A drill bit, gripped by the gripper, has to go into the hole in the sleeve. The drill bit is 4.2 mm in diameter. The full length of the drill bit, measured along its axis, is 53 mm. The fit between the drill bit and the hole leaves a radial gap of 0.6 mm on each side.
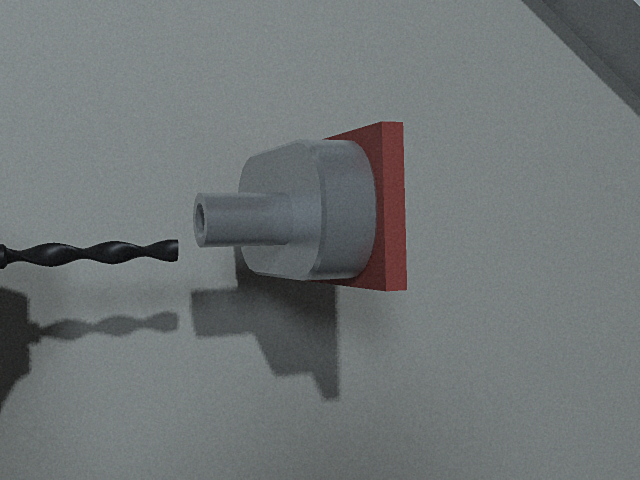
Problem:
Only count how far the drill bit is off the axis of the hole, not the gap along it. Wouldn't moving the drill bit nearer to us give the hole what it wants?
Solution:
Yes

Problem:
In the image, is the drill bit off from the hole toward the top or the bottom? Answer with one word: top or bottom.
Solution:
bottom

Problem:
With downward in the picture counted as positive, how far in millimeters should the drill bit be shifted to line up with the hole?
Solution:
-5.4 mm

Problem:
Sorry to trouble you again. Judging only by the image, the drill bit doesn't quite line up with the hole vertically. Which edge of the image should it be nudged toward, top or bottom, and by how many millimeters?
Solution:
Top, 5.4 mm
